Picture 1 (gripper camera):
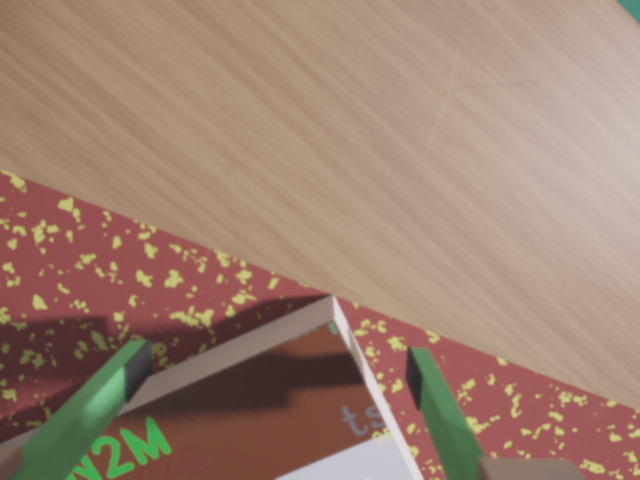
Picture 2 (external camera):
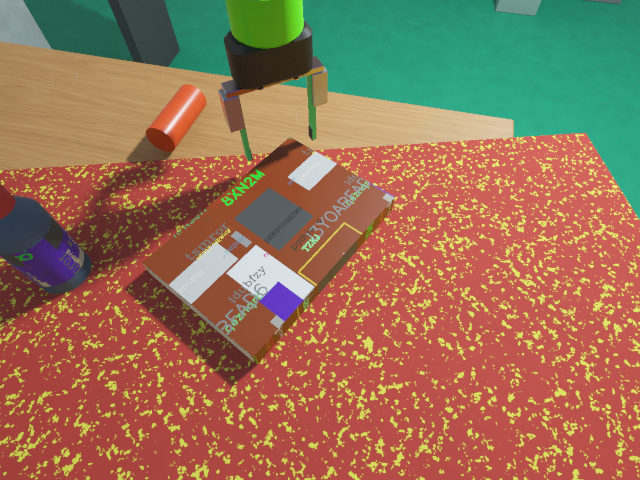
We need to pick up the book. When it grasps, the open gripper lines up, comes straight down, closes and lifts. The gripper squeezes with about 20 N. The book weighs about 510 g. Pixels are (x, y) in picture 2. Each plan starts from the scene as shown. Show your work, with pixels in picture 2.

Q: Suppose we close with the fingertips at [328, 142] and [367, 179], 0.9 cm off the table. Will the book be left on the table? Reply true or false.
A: Way in: clear.
Between the pads: nothing. They close 0.8 cm to the side of it.
Answer: true

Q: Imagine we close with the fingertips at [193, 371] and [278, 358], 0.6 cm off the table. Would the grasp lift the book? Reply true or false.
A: Way in: clear.
The fingers overlap it by 1.6 cm from their tips.
They only catch its edge, so the first finger pushes it aside.
Answer: false
